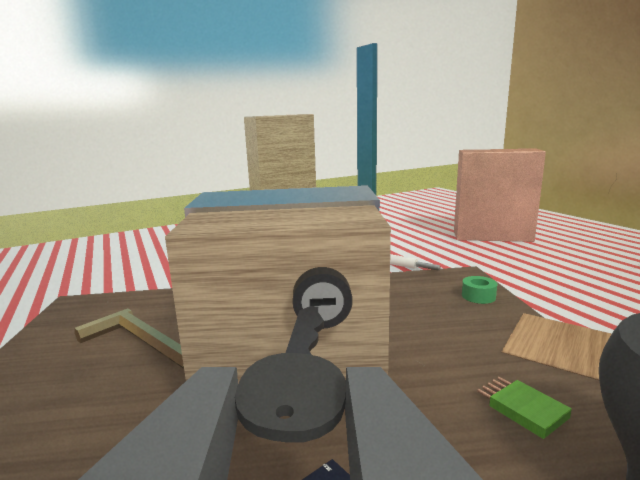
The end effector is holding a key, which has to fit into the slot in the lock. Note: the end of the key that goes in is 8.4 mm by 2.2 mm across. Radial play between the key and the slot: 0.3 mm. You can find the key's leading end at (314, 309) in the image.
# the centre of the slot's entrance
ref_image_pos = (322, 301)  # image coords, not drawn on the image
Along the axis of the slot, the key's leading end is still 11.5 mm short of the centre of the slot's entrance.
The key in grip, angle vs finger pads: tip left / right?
Right
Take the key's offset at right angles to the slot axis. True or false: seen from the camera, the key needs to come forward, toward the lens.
False
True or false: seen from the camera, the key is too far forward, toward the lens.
True
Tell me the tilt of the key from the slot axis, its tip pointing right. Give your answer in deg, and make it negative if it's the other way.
10.3
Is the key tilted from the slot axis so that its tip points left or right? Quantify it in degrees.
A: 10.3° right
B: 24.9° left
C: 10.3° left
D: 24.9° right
A
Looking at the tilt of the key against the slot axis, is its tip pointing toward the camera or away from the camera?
Toward
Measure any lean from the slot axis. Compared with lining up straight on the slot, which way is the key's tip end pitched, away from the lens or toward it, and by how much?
Toward the lens, 4.5°
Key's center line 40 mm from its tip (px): (289, 401)
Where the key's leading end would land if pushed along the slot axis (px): (313, 293)
